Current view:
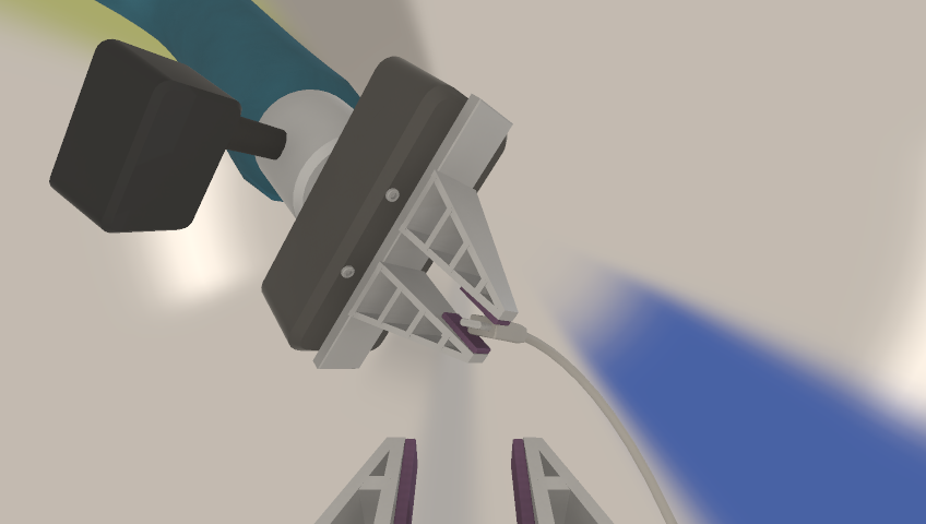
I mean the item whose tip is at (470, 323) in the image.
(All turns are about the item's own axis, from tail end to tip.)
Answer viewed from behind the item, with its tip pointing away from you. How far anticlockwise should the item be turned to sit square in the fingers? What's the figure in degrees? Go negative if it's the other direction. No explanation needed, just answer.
+31.3
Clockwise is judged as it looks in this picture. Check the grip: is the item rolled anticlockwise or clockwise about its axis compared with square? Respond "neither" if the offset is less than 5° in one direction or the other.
Anticlockwise
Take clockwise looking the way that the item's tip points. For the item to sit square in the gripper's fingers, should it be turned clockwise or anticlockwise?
Anticlockwise
